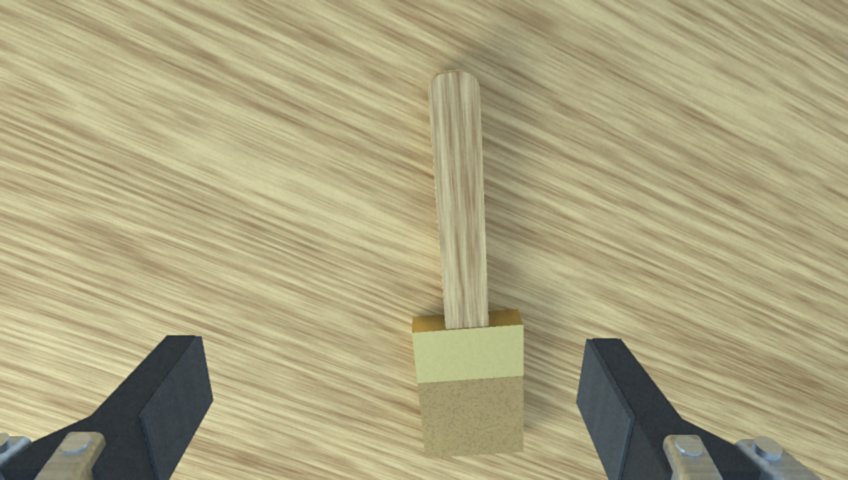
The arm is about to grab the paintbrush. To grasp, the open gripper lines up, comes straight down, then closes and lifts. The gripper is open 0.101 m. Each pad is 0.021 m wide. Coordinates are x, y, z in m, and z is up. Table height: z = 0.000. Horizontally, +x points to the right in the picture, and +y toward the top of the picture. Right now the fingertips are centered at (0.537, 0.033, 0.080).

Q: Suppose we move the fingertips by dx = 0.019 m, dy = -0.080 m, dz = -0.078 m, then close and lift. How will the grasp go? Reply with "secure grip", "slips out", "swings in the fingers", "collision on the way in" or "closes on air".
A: secure grip

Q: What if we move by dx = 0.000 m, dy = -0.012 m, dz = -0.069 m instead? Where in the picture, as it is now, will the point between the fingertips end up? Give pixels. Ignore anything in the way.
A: (403, 288)

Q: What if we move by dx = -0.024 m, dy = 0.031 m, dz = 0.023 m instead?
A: (268, 317)

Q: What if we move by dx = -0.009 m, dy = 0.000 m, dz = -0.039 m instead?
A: (375, 299)

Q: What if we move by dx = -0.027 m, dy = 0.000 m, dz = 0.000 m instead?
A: (296, 370)

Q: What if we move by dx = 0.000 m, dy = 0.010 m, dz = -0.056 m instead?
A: (401, 251)

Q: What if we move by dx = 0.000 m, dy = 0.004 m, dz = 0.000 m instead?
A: (394, 357)

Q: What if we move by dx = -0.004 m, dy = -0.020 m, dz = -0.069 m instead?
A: (394, 306)
